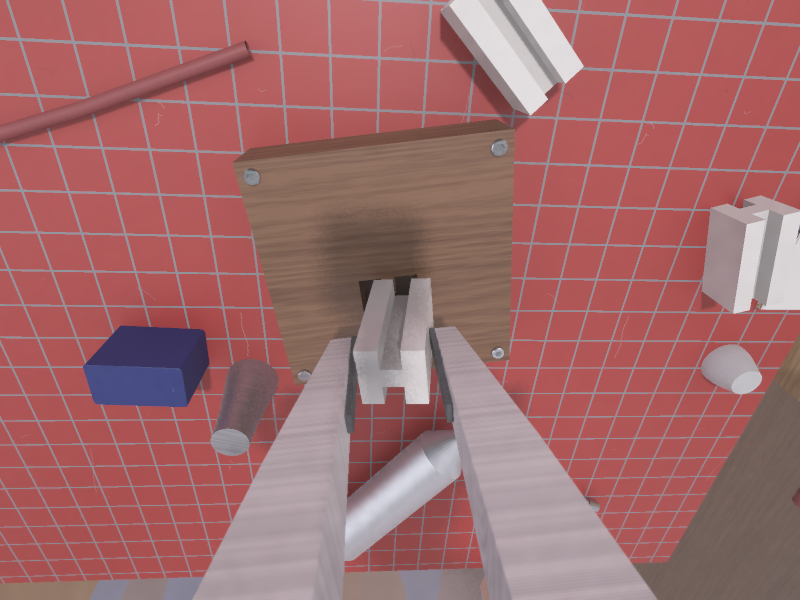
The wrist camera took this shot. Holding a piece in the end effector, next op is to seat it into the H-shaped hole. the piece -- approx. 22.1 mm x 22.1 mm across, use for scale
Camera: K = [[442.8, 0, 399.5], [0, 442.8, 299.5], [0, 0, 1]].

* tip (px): (404, 303)
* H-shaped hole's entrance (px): (391, 303)
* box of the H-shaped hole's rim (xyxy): [359, 275, 421, 329]
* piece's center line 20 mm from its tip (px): (399, 332)
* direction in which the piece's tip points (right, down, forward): [0.10, -0.53, 0.84]
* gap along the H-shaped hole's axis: 6.9 mm
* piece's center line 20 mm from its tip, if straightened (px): (408, 330)
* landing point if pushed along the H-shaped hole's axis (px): (403, 294)
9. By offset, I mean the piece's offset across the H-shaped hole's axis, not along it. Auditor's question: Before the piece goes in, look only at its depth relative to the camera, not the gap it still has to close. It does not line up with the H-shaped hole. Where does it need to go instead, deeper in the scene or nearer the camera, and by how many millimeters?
Deeper in the scene, 3.3 mm
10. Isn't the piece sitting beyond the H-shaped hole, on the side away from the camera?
No
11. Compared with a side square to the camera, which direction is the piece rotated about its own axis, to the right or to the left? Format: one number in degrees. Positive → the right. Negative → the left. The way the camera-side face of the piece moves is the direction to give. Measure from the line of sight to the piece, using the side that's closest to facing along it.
-13
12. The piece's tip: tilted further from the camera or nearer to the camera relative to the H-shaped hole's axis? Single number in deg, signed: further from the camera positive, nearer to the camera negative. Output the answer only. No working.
-2
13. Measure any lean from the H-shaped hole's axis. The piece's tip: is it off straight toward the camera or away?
Toward, by 2°.
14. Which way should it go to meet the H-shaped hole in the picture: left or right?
Left
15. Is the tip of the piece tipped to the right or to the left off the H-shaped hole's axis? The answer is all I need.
right
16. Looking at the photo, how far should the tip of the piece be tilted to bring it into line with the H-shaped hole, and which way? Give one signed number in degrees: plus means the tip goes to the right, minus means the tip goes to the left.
-9°
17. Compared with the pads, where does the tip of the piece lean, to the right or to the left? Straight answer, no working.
right
